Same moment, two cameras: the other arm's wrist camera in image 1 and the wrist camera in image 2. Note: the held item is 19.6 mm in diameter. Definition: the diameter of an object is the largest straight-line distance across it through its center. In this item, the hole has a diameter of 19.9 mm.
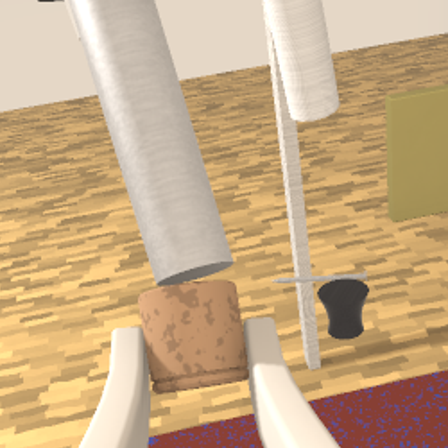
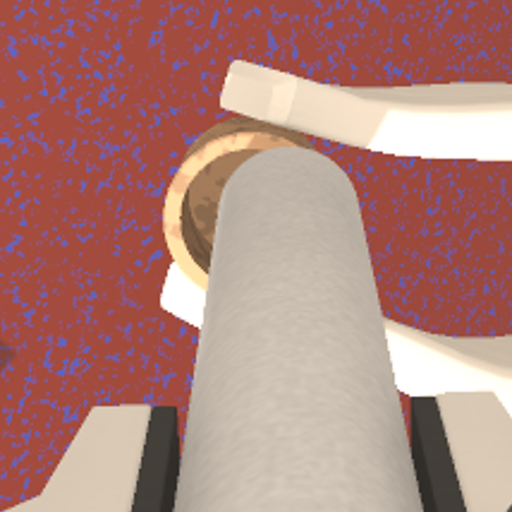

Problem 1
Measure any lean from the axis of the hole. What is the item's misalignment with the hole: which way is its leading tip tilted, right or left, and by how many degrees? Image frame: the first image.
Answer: Right, 8 degrees
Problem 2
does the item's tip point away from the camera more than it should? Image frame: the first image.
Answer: yes
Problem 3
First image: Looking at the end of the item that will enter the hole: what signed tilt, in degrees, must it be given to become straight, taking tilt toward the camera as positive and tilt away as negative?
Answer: 2°
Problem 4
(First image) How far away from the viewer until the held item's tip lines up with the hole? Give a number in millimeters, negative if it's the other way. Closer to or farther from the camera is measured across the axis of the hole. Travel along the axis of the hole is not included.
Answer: 4.8
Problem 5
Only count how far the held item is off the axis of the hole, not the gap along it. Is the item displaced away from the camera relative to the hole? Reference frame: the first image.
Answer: No
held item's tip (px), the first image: [195, 274]
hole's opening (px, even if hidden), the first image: [187, 290]
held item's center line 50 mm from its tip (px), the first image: [133, 73]
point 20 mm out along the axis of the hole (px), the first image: [174, 211]
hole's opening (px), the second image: [250, 219]
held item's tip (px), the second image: [288, 214]
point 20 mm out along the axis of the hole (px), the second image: [249, 248]
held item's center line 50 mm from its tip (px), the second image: [293, 375]
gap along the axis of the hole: 2.9 mm
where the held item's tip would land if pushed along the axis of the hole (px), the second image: [288, 211]
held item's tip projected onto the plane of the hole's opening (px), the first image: [197, 285]
